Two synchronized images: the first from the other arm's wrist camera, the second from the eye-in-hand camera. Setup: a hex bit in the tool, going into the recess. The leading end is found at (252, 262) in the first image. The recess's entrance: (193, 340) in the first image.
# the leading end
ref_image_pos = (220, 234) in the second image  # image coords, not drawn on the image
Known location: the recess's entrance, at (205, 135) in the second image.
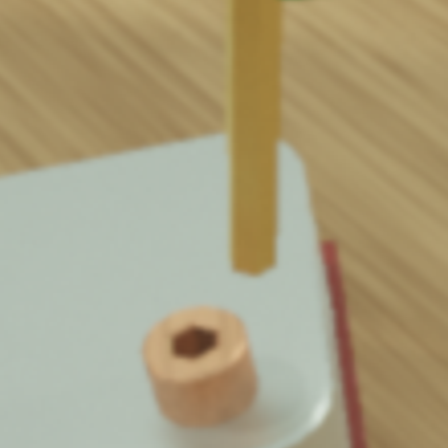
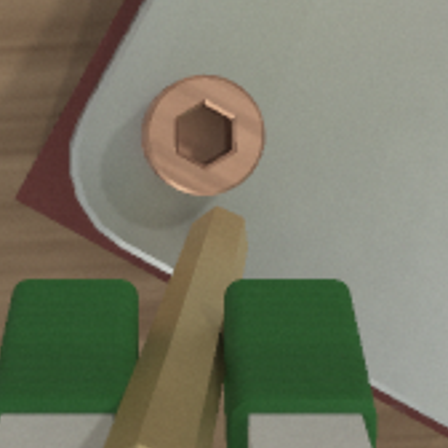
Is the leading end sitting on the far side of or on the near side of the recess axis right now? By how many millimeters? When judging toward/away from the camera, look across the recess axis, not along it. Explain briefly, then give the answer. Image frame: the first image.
Leading end at (252, 262), recess at (193, 340)
Gap along the axis ≈ 5.2 mm
Pushed straight in, it lands at (260, 296)
Its miss has a component of 25.9 px to the far side
Scale that way ≈ 5.73 px/mm
Offset = 25.9 / 5.73 = 4.5 mm
Final answer: Far side, 4.5 mm

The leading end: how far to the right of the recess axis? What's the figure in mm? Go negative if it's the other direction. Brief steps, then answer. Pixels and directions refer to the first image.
Leading end at (252, 262), recess at (193, 340)
Gap along the axis ≈ 5.2 mm
Pushed straight in, it lands at (260, 296)
Its miss has a component of 75.9 px right
Scale that way ≈ 8.82 px/mm
Offset = 75.9 / 8.82 = 8.6 mm
Final answer: +8.6

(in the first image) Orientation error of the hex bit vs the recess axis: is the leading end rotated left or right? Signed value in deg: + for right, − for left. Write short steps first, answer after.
Leading end at (252, 262)
30 mm back along its center line: (253, 50)
If it were straight, that would be at (200, 43)
The difference has a component of 49.4 px right
At about 9.9 px/mm, that's 49.4 / 9.9 = 5.0 mm
Its rear end leans asin(5.0 / 30) = 10° that way, so its leading end points left
Final answer: -10

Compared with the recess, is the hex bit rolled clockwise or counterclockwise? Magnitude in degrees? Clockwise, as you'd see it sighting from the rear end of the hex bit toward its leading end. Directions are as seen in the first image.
Counterclockwise, 6°
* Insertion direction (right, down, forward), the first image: [0.27, 0.72, 0.64]
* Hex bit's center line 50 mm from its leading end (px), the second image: (182, 367)
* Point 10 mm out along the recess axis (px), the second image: (216, 135)
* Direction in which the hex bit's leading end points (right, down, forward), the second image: [0.07, -0.07, 0.99]
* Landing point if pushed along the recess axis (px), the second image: (214, 231)

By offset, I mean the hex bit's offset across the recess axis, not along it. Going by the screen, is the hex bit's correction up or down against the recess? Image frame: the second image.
The correction is up on the screen.
